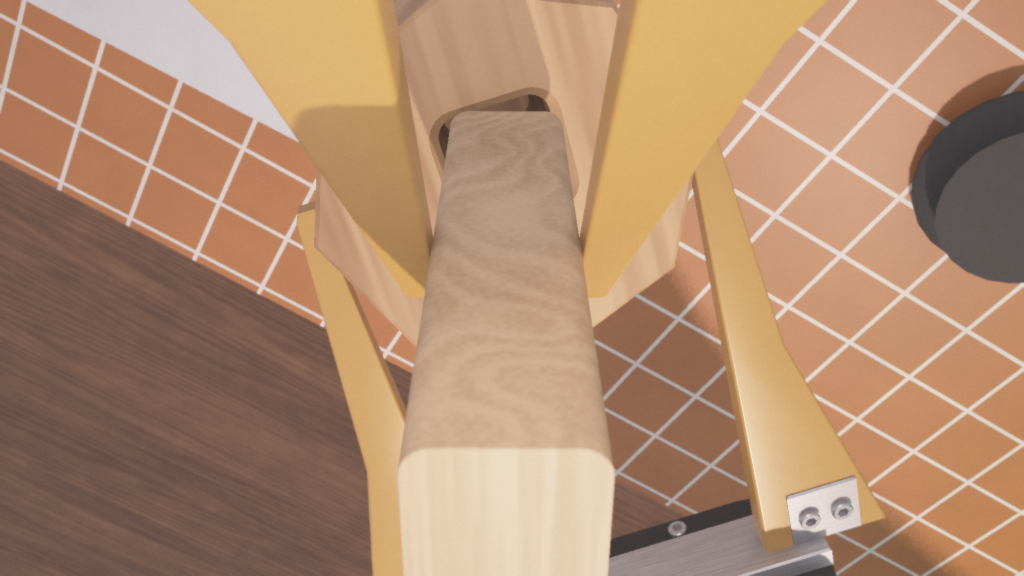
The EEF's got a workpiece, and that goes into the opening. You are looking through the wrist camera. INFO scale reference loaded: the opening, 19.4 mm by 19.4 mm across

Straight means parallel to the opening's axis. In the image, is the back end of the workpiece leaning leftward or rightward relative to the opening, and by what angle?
Leftward, 7°

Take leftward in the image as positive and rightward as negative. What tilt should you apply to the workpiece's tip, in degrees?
7°

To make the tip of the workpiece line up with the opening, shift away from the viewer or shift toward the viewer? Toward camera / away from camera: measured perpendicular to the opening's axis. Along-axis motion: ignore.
away

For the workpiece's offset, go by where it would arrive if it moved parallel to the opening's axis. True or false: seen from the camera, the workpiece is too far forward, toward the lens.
True

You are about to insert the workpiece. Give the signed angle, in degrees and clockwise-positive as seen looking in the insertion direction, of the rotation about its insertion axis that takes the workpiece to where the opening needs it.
-16°

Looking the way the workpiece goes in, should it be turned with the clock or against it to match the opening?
Against it

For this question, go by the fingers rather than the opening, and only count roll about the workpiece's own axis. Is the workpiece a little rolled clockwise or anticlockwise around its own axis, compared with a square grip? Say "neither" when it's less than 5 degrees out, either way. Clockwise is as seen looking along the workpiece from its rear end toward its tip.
neither

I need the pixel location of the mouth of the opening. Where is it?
(505, 162)

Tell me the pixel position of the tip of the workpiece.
(506, 164)

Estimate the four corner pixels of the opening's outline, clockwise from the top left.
(433, 126), (545, 91), (574, 196), (467, 229)

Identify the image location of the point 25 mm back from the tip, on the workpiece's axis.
(506, 229)

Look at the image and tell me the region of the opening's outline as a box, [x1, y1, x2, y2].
[433, 91, 574, 229]

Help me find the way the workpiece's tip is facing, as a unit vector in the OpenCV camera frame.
[0.00, -0.48, 0.88]

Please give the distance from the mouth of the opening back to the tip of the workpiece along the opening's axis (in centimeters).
0.38

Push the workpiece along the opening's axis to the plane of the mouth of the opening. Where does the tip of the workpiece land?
(503, 157)
